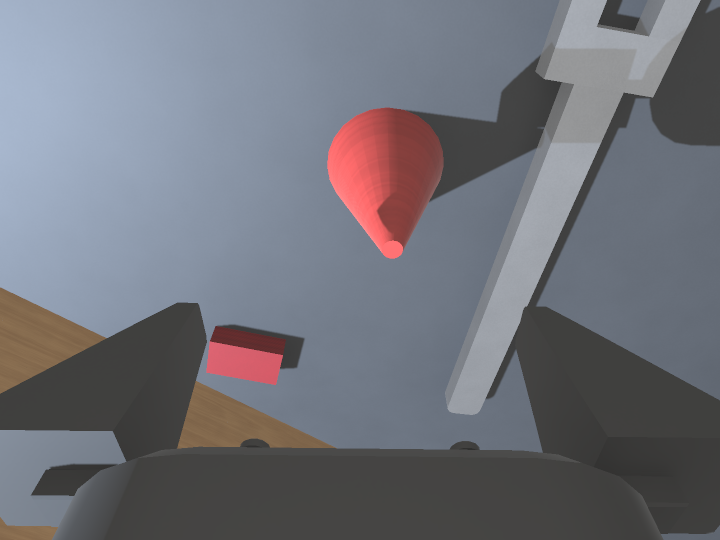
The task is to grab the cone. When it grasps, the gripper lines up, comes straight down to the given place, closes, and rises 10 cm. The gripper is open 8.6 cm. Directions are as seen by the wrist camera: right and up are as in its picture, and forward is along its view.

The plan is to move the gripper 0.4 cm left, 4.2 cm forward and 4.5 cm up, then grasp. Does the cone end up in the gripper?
No
